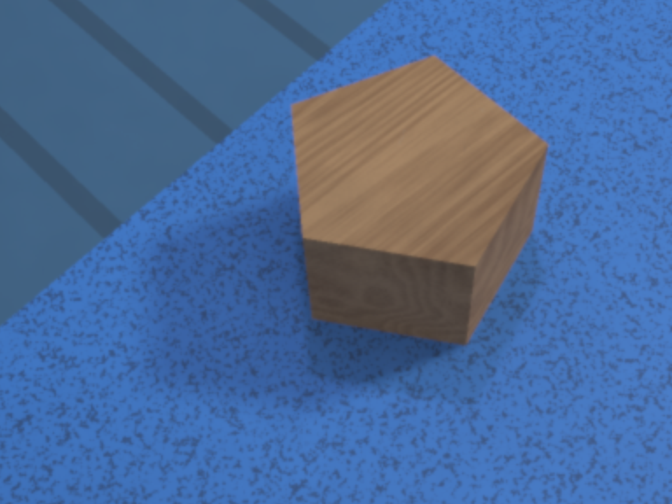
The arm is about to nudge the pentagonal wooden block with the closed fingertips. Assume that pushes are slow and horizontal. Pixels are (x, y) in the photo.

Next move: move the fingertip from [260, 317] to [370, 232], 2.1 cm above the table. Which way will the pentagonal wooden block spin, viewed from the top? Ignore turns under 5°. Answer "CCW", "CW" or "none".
none
